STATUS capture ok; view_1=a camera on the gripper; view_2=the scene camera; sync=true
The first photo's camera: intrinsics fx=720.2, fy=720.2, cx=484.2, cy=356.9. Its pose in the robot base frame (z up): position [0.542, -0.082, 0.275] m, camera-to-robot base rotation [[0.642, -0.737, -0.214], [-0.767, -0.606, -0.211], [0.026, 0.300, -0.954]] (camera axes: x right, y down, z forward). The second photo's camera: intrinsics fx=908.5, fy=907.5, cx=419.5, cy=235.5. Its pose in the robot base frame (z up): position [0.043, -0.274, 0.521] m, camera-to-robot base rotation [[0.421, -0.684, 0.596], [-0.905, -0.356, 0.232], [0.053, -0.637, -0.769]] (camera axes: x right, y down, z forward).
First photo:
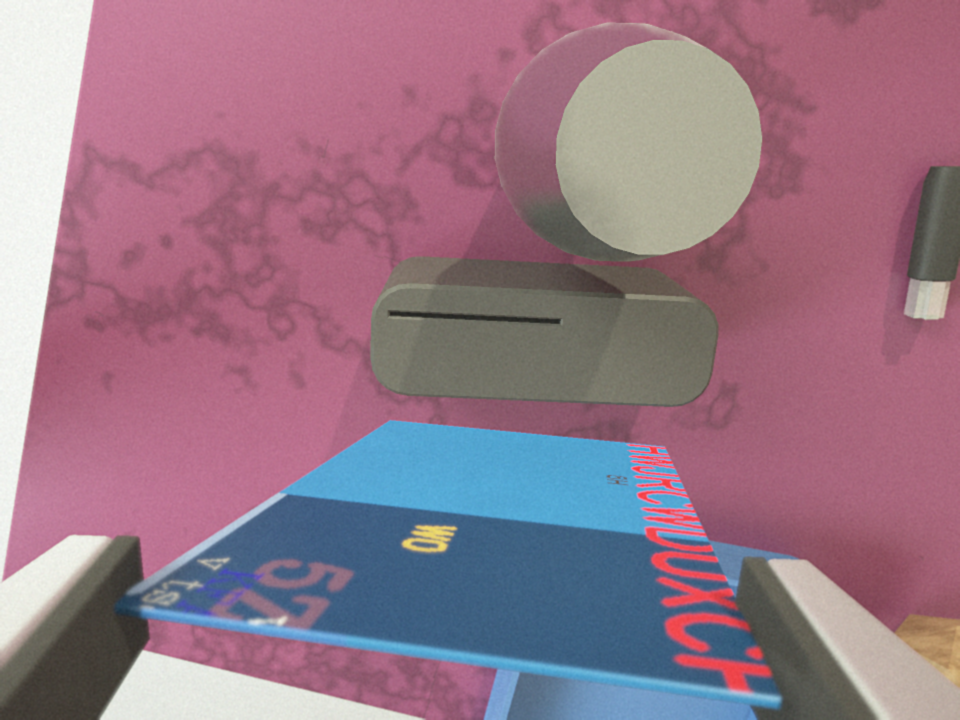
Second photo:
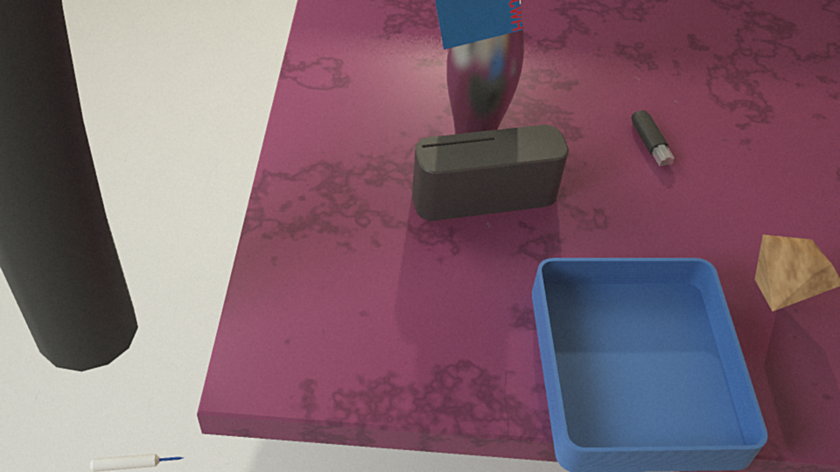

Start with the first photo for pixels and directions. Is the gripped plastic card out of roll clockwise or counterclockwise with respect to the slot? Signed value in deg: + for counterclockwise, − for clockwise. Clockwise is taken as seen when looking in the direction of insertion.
0

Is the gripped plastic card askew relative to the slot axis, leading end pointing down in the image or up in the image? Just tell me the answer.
down

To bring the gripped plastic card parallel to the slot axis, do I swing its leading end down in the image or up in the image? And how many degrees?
12 degrees up

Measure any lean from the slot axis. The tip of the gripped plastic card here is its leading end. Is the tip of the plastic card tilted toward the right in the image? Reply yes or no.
yes
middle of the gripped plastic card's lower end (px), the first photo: [523, 435]
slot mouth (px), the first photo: [475, 318]
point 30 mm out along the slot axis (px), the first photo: [477, 344]
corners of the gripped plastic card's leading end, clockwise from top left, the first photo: [397, 420], [657, 445], [656, 450], [396, 425]
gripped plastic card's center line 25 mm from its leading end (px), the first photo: [509, 465]
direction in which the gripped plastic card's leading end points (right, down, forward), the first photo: [0.15, -0.09, 0.98]
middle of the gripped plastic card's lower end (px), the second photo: [483, 39]
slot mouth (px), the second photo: [459, 142]
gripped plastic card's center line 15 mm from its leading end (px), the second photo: [480, 19]
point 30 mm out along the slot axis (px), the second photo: [462, 112]
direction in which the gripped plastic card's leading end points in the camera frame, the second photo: [0.17, 0.74, 0.65]
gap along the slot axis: 92.7 mm
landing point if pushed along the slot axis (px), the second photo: [469, 140]
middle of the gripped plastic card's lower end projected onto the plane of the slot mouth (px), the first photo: [501, 318]

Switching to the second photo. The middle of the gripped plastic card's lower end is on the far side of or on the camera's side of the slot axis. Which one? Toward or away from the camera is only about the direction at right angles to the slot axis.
far side

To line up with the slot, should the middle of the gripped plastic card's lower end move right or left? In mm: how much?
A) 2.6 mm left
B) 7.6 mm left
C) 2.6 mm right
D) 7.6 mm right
B

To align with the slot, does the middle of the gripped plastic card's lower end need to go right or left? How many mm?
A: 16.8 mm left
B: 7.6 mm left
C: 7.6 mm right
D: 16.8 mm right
B
